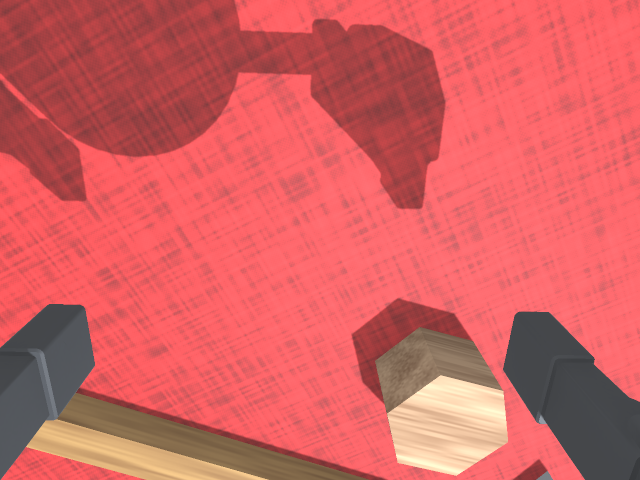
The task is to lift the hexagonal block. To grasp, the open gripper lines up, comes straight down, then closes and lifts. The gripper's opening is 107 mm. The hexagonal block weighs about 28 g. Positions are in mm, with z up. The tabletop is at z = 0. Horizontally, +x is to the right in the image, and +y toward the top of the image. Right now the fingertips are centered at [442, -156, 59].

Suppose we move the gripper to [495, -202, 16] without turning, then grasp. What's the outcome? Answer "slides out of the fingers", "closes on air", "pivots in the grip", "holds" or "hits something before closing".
holds
